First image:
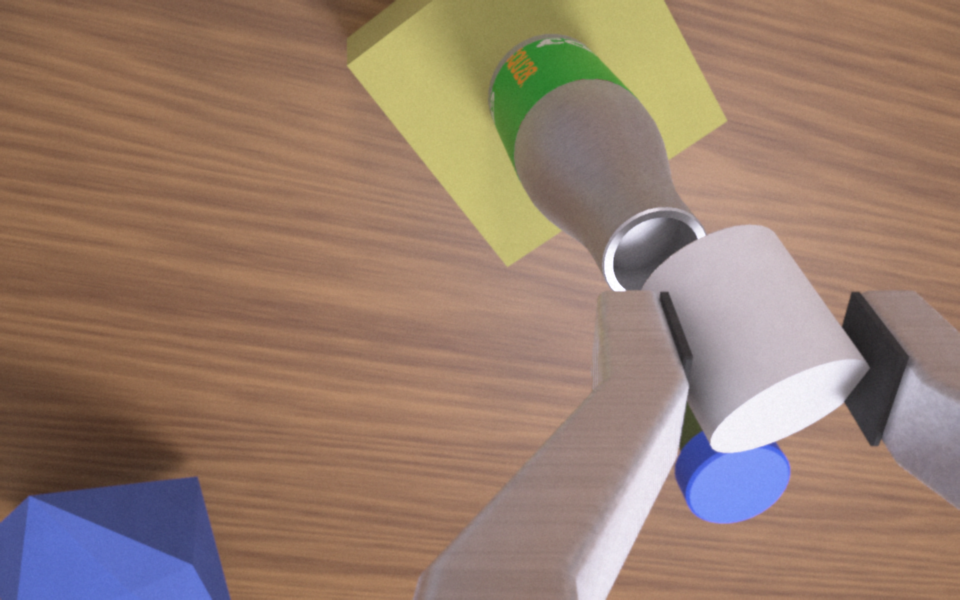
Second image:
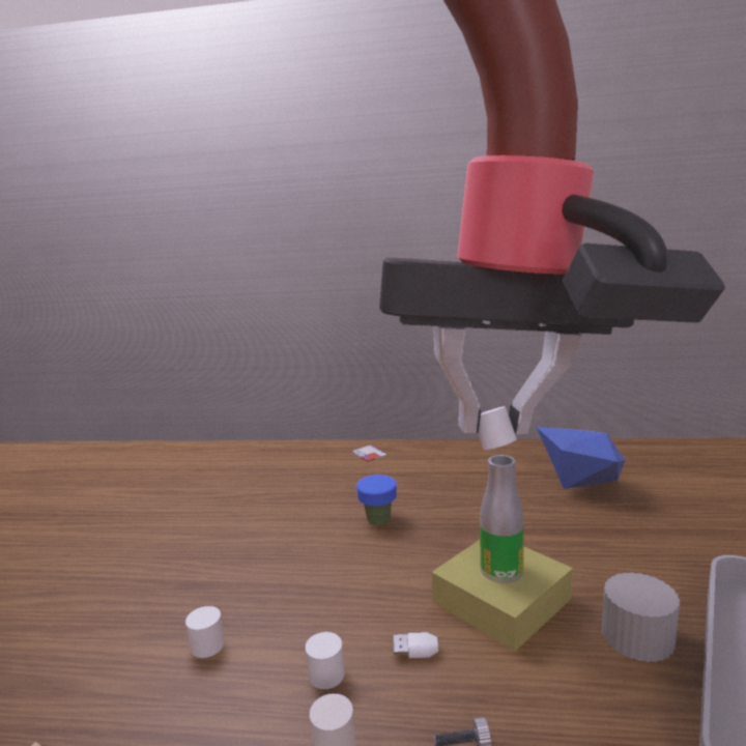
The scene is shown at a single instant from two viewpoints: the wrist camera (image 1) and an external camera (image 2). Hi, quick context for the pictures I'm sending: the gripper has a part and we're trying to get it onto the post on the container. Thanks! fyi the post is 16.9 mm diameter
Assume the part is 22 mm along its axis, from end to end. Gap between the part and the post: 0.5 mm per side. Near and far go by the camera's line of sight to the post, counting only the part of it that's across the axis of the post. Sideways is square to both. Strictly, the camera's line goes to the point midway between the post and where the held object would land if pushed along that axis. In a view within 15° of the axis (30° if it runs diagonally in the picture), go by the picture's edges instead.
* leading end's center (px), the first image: [706, 276]
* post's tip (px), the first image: [656, 258]
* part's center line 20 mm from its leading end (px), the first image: [782, 397]
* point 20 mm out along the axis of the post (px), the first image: [704, 330]
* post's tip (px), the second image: [501, 460]
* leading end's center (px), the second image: [500, 444]
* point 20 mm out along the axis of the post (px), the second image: [501, 431]
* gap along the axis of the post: 12.7 mm
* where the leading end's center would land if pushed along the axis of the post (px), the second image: [500, 463]
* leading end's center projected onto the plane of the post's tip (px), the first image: [675, 234]

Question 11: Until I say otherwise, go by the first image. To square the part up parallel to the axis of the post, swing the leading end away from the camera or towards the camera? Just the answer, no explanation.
away

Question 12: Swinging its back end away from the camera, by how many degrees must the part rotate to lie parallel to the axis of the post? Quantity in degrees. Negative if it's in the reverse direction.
-25

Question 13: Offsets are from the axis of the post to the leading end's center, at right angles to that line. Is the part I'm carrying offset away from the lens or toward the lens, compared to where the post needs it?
It's offset toward the lens.

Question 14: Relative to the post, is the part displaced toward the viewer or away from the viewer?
Toward the viewer
